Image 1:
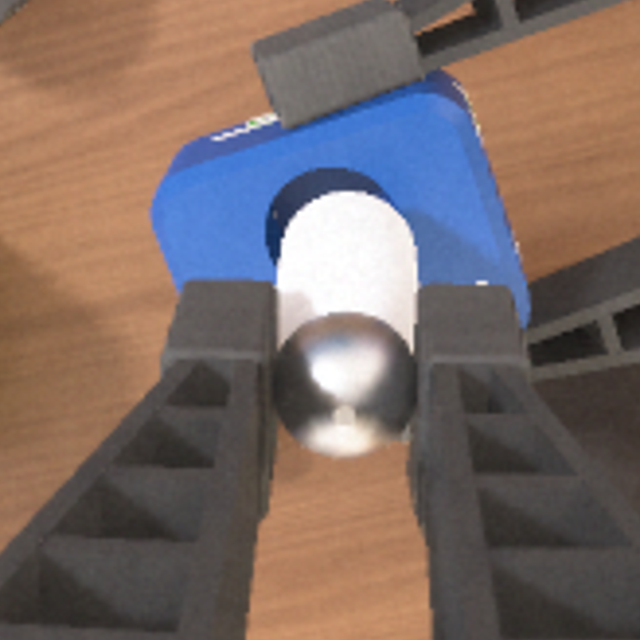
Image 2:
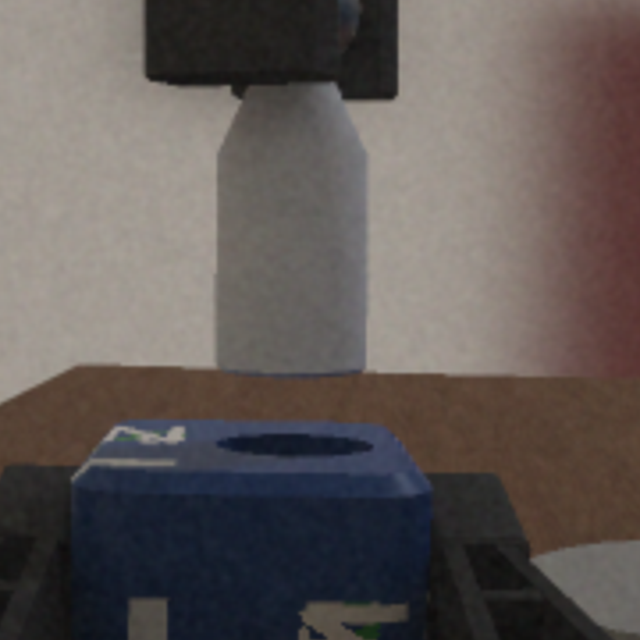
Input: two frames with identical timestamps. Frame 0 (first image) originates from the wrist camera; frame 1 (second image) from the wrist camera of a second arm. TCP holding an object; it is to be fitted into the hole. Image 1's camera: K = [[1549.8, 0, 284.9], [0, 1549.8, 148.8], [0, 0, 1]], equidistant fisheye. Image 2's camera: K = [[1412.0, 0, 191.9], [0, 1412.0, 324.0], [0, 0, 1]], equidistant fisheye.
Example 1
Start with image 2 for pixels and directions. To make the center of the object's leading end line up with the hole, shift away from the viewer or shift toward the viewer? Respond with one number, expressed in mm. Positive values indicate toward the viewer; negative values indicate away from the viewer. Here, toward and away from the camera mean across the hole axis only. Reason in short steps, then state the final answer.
Image 2: leading end at [291, 369], hole at [295, 444]
Image 1: leading end at [348, 254], hole at [332, 232]
Let g be the gap along the axis, d the offset away from image 2's camera, and s the offset to the right in image 2
s ≈ -0.5 mm
In image 2 it looks 7.2 mm out along the axis: 0.99 g + 0.14 d = 7.2
In image 1 it looks 2.0 mm across the axis (right is positive): -0.91 d - 0.42 s = 2.0
Solving: g = 7.6 mm, d = -2.0 mm
=> -2.0
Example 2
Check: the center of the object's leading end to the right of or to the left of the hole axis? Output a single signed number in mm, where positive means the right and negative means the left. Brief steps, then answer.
Leading end at [291, 369], hole at [295, 444]
Gap along the axis ≈ 7.5 mm
Pushed straight in, it lands at [289, 447]
Its miss has a component of 5.5 px to the left
Scale that way ≈ 10.32 px/mm
Offset = 5.5 / 10.32 = 0.5 mm
=> -0.5
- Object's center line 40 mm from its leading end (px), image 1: [344, 410]
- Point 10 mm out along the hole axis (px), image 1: [328, 262]
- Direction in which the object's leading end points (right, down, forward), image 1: [0.05, -0.26, 0.96]
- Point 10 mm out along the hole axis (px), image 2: [297, 342]
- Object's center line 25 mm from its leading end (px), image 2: [292, 107]
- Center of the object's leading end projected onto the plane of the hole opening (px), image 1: [350, 232]
